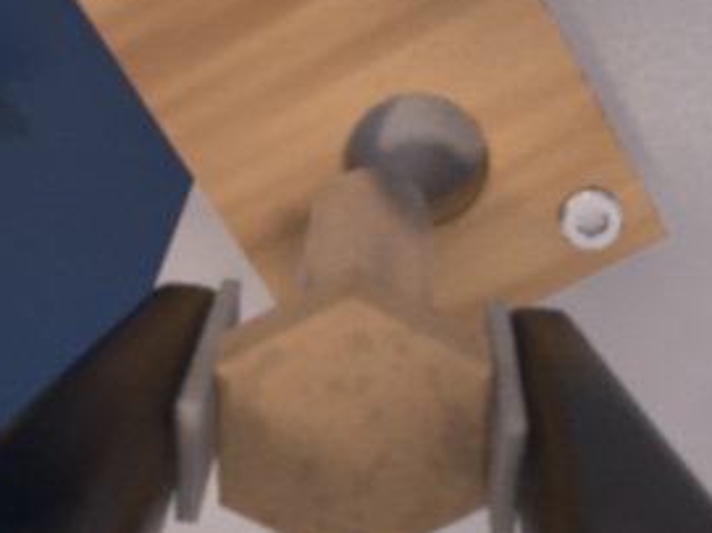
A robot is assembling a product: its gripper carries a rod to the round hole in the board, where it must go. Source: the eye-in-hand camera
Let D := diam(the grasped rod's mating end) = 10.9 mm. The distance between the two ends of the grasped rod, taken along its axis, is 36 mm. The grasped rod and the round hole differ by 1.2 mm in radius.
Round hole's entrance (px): [416, 166]
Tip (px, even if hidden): [371, 220]
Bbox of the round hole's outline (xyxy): [345, 97, 488, 232]
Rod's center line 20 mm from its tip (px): [362, 327]
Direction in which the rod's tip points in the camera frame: [-0.01, -0.34, 0.94]
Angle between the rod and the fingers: 2.9°
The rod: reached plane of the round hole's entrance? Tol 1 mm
No
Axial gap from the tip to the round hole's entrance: 4 mm
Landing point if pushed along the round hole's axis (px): [373, 203]
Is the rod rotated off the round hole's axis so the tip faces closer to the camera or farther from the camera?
Closer
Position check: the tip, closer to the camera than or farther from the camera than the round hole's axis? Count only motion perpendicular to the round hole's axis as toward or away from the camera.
Farther
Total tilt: 1.5°
